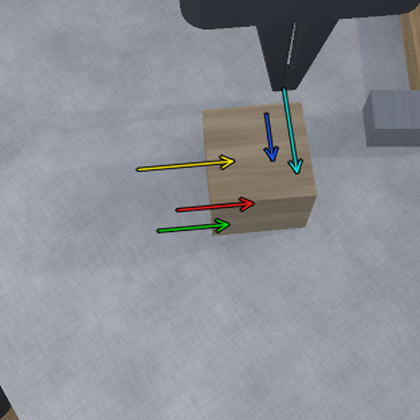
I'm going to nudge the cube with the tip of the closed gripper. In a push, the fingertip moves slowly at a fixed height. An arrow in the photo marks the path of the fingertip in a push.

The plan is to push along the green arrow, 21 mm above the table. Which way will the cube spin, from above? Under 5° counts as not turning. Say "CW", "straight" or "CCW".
CCW
